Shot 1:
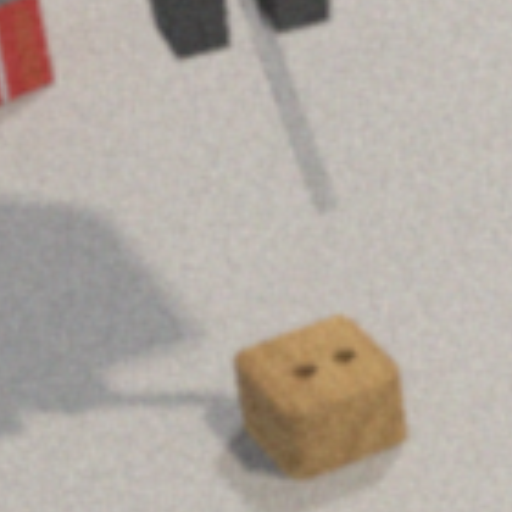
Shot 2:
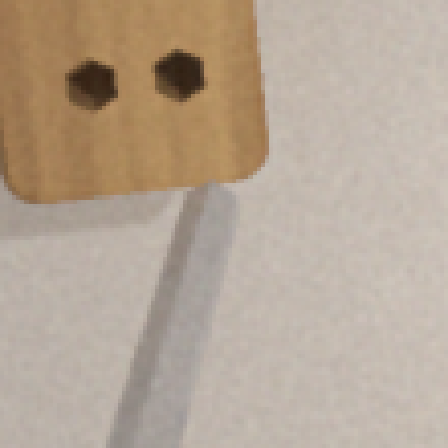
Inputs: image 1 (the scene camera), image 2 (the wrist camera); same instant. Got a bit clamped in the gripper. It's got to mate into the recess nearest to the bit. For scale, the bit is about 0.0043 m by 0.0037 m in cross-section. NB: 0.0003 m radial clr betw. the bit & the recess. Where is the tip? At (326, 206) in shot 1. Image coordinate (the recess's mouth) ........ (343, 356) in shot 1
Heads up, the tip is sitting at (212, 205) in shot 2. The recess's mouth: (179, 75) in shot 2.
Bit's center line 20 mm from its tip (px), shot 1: (295, 122)
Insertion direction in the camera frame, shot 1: [0.03, 0.80, 0.60]
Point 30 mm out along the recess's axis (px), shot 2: (205, 185)
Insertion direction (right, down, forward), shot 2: [0.02, -0.14, 0.99]
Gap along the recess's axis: 32 mm
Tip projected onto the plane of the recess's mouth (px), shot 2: (183, 84)
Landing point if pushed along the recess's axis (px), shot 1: (346, 357)
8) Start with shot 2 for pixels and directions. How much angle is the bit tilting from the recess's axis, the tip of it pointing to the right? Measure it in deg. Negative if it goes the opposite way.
13.0
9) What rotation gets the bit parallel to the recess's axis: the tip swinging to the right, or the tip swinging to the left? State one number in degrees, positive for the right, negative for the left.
-13.0
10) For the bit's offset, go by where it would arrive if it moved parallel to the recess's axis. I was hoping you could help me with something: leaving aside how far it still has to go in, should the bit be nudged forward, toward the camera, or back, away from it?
forward
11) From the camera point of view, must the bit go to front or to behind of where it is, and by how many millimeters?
To front, 1 mm
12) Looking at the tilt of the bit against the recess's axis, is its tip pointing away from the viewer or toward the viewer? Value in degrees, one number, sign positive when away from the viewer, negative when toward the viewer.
-4.2
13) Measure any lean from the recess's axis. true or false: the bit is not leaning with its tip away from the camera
true
